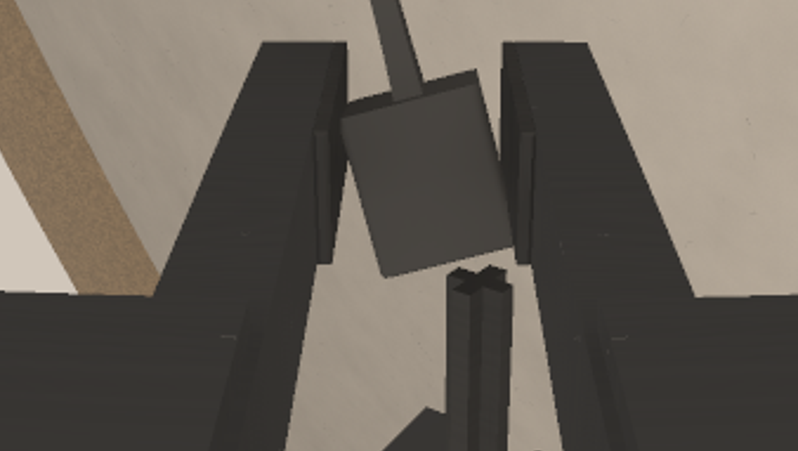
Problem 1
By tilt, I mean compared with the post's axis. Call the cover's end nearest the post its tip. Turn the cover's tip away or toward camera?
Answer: away

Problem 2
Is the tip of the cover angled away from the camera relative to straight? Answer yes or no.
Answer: no

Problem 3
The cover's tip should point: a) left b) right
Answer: a

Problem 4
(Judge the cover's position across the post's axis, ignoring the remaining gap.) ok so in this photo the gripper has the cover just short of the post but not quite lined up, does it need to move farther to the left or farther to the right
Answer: farther to the right
